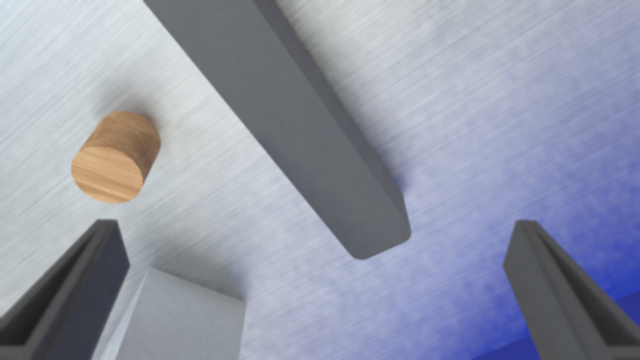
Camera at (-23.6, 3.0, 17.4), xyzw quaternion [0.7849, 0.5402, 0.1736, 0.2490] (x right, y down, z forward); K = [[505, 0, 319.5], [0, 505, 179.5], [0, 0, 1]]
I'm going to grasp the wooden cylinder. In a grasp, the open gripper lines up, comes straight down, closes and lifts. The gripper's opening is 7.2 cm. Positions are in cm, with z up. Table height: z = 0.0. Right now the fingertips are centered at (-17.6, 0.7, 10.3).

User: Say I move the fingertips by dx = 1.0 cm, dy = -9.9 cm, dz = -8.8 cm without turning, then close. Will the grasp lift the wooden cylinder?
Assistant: Yes
